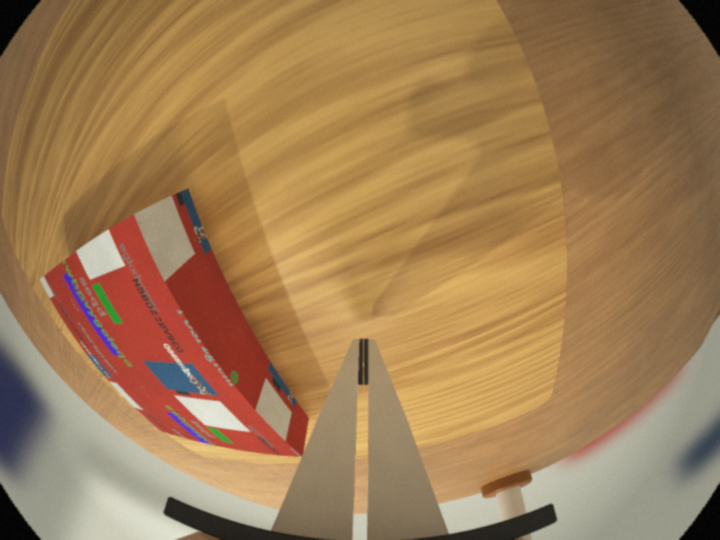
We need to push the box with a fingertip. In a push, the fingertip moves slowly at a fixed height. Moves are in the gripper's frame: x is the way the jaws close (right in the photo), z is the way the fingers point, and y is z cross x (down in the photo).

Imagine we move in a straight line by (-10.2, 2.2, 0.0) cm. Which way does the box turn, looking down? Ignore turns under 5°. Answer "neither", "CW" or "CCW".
neither

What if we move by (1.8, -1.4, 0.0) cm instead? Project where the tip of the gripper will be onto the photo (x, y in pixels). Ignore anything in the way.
(415, 313)
